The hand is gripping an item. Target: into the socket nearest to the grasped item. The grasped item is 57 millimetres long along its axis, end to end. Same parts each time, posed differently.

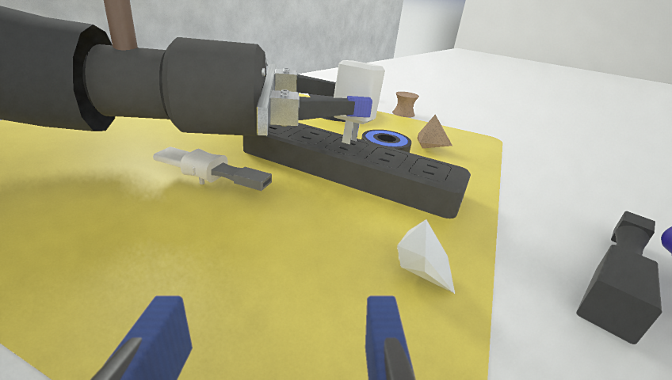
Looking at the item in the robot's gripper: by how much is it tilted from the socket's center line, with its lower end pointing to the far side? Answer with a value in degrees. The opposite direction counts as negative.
-6
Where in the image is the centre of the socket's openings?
(347, 145)

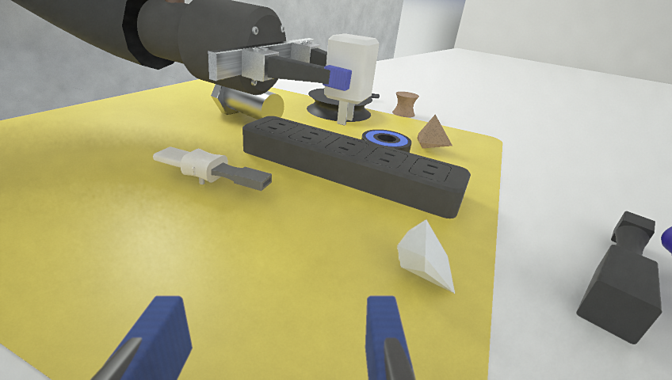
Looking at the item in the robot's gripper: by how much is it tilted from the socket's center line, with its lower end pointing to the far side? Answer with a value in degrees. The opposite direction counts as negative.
0
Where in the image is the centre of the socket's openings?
(347, 145)

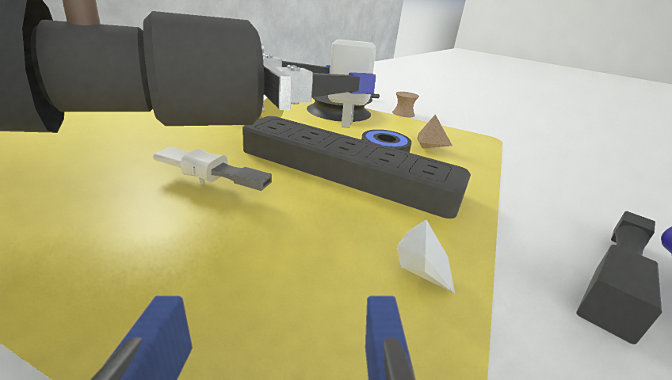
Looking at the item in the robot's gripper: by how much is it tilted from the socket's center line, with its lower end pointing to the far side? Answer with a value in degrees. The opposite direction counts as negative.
-5
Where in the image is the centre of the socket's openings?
(347, 145)

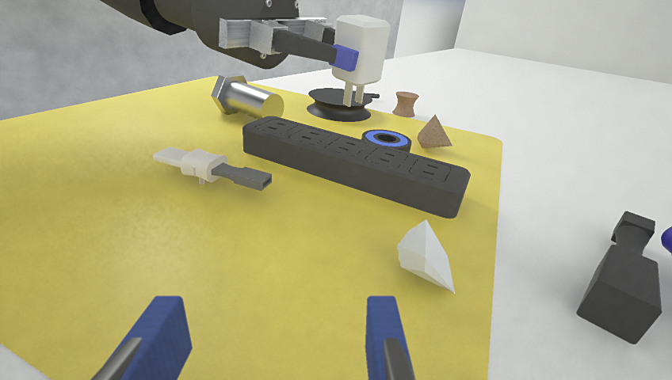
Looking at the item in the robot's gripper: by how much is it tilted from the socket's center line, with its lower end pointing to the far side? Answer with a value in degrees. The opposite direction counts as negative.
5
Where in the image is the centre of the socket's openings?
(347, 145)

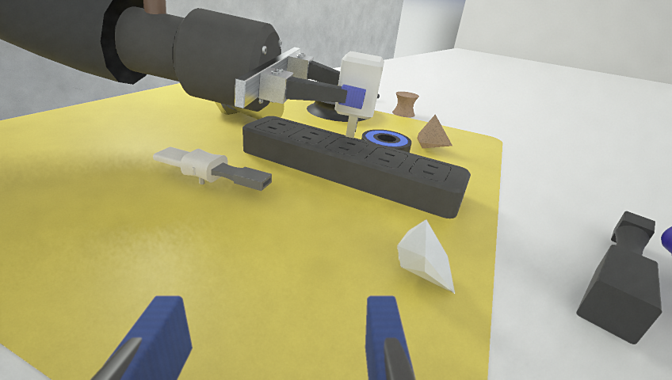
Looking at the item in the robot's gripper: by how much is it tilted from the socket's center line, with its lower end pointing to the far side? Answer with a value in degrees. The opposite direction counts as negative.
2
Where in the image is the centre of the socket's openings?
(347, 145)

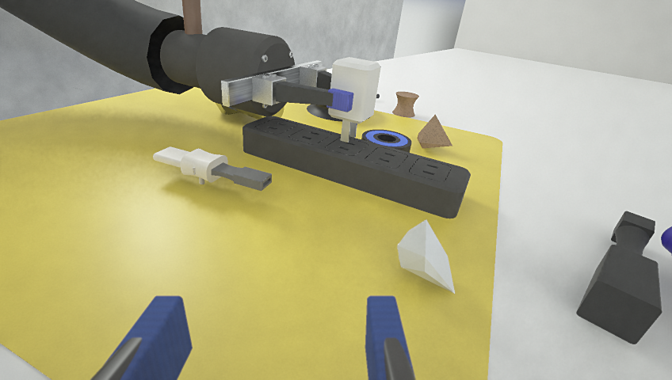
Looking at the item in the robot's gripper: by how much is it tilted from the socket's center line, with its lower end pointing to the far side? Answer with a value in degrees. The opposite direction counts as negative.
0
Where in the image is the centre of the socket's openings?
(347, 145)

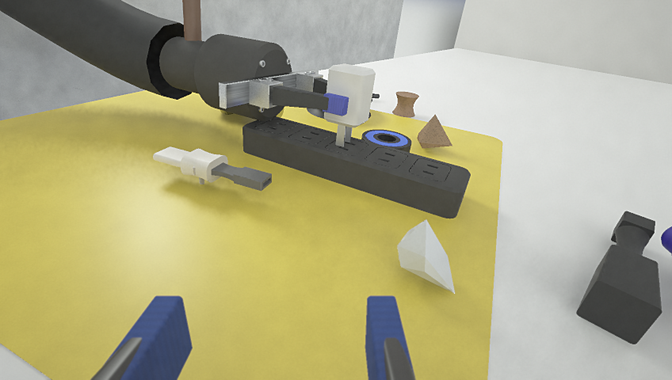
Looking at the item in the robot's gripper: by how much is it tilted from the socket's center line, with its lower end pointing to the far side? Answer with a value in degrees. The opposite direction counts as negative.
-3
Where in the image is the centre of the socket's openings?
(347, 145)

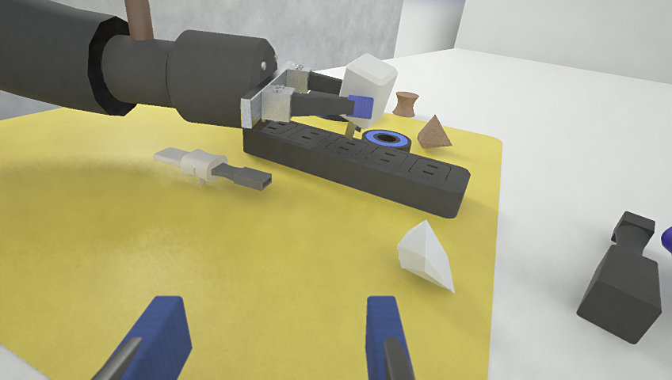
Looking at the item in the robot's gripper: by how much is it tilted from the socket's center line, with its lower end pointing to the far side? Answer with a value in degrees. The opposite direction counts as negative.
19
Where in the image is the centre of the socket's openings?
(347, 145)
